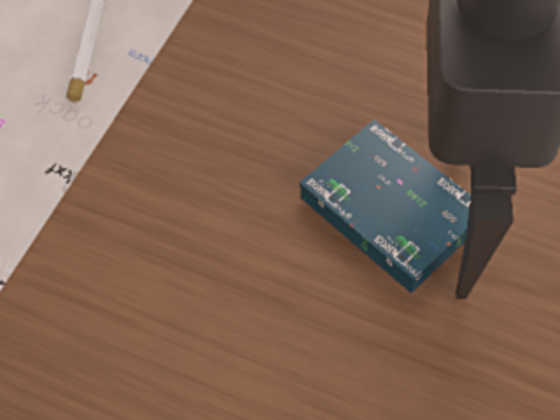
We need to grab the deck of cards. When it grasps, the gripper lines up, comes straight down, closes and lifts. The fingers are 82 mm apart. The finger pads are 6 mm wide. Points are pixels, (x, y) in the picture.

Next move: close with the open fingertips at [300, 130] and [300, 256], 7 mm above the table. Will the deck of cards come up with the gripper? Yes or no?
No
